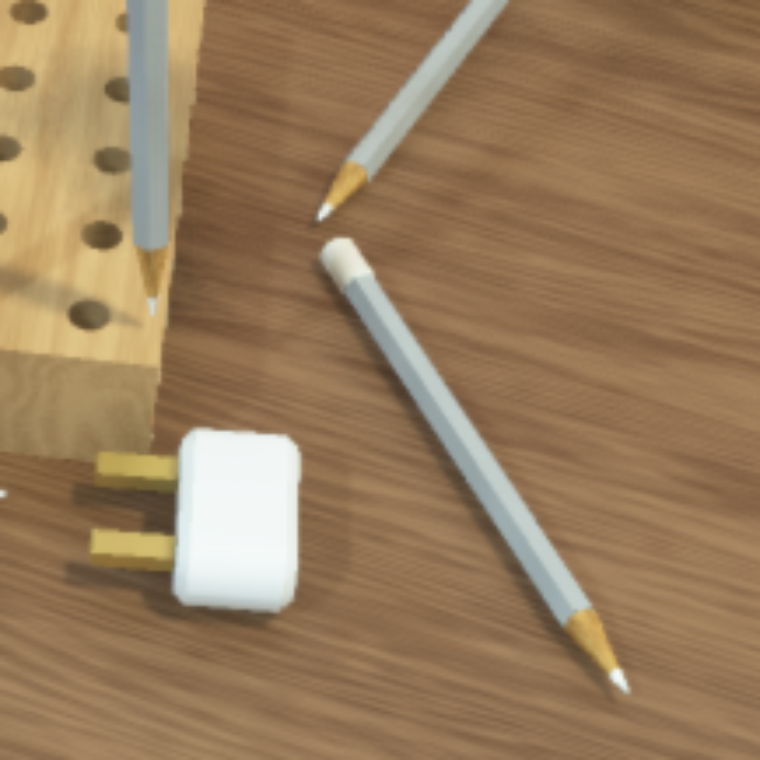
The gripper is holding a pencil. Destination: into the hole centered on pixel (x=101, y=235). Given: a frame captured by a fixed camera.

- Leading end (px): (152, 314)
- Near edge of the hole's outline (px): (100, 249)
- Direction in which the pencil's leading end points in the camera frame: [0.05, 0.71, 0.70]
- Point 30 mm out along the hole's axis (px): (110, 126)
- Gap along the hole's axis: 4 mm
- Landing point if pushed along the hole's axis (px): (151, 328)
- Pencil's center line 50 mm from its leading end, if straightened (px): (172, 124)

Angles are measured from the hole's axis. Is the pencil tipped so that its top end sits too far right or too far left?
left

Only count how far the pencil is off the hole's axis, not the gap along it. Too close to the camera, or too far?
Too close.

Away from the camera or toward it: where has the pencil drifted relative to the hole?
Toward it

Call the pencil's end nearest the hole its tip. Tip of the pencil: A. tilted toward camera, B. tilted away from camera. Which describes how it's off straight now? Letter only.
A

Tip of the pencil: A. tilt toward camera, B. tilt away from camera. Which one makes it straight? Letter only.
B
